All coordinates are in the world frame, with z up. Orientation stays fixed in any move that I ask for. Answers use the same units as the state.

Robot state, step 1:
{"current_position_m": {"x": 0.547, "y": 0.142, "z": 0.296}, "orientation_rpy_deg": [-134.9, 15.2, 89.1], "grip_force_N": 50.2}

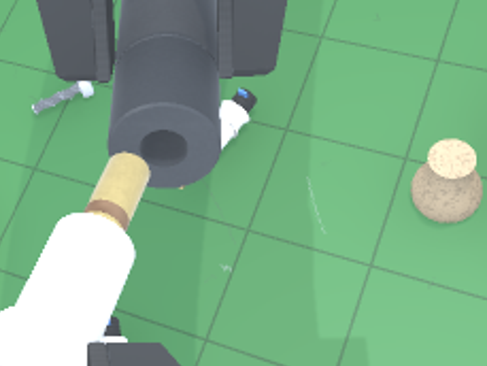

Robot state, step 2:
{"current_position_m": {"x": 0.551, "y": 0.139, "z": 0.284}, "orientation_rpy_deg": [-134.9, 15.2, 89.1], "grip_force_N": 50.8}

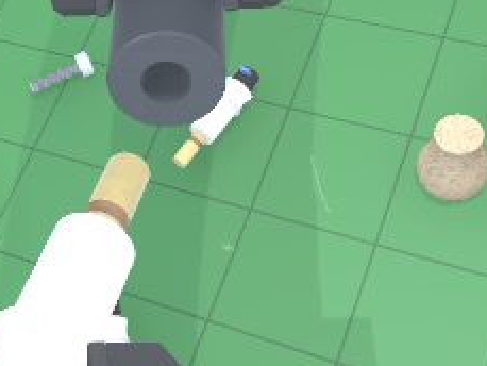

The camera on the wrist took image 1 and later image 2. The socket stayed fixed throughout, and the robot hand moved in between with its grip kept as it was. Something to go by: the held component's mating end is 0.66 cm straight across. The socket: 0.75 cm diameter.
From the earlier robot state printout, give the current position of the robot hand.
{"x": 0.551, "y": 0.139, "z": 0.284}

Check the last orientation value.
[-134.9, 15.2, 89.1]

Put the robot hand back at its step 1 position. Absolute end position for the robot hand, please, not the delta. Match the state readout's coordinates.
{"x": 0.547, "y": 0.142, "z": 0.296}

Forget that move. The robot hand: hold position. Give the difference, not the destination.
{"x": 0.000, "y": 0.000, "z": 0.000}
